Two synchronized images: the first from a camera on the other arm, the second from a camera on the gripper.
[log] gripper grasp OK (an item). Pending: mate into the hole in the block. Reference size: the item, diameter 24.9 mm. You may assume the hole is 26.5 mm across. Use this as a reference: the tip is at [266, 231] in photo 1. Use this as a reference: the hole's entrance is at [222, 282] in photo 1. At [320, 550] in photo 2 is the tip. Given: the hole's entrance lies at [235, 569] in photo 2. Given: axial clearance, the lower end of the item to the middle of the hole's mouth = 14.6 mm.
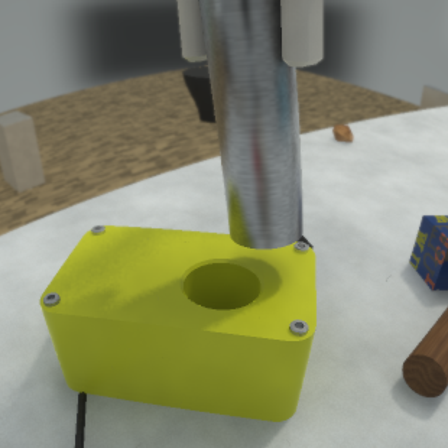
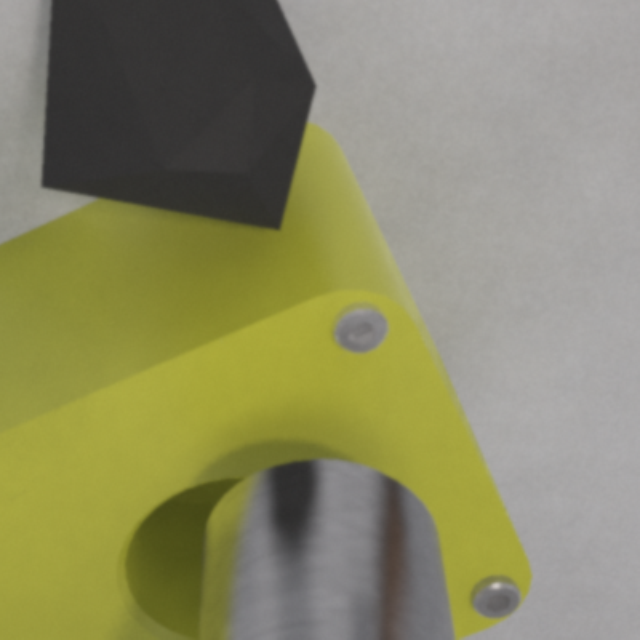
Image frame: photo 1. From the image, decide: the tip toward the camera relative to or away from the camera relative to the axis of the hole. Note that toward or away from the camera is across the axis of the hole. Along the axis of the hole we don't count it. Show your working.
Photo 1: tip at [266, 231], hole at [222, 282]
Photo 2: tip at [320, 550], hole at [235, 569]
Let g be the gap along the axis, d the offset away from photo 1's camera, and s the offset to the right in photo 1
s ≈ 14.0 mm
In photo 1 it looks 17.7 mm out along the axis: 0.8 g + 0.6 d - 0.03 s = 17.7
In photo 2 it looks -0.4 mm out along the axis: 0.7 g - 0.67 d - 0.25 s = -0.4
Solving: g = 14.6 mm, d = 10.7 mm
So: away
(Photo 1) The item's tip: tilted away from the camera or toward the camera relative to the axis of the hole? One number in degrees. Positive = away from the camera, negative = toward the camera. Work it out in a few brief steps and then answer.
Tip at [266, 231]
50 mm back along its center line: [253, 83]
If it were straight, that would be at [276, 85]
The difference has a component of 2.4 px away from the camera
At about 0.69 px/mm, that's 2.4 / 0.69 = 3.5 mm
Its rear end leans asin(3.5 / 50) = 4° that way, so its tip points toward the camera
So: -4
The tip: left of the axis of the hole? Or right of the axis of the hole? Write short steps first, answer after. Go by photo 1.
Tip at [266, 231], hole at [222, 282]
Gap along the axis ≈ 14.6 mm
Pushed straight in, it lands at [263, 266]
Its miss has a component of 40.3 px right
Scale that way ≈ 2.88 px/mm
Offset = 40.3 / 2.88 = 14.0 mm
So: right
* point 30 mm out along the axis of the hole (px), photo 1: [223, 203]
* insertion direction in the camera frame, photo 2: [-0.04, -0.47, 0.88]
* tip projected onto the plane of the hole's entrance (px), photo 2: [297, 460]
